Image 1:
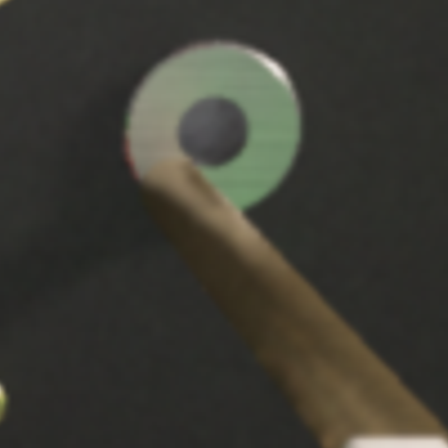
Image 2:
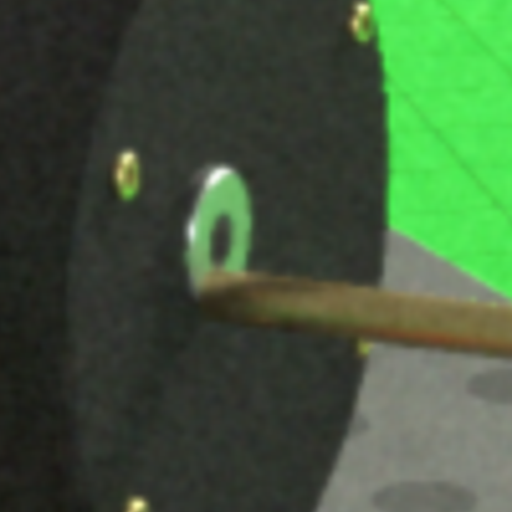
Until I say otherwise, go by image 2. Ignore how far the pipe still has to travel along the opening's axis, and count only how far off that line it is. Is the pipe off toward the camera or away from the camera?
toward the camera
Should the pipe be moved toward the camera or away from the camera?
away from the camera
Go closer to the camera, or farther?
Farther.
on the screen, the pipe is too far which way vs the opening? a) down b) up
a
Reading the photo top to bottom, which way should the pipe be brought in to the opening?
Toward the top
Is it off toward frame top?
No
